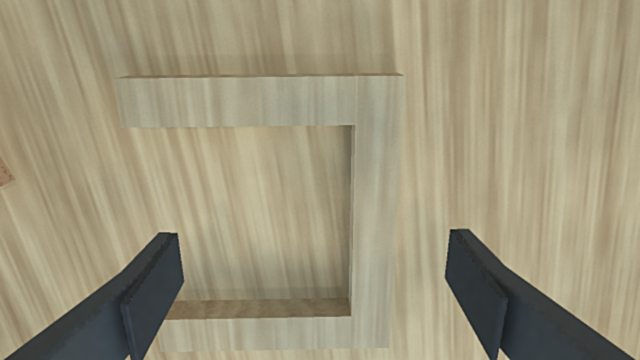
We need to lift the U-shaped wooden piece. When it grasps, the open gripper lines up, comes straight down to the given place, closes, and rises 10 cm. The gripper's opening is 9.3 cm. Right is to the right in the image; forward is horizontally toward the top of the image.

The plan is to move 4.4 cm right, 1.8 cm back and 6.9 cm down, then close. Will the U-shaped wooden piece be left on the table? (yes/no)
no
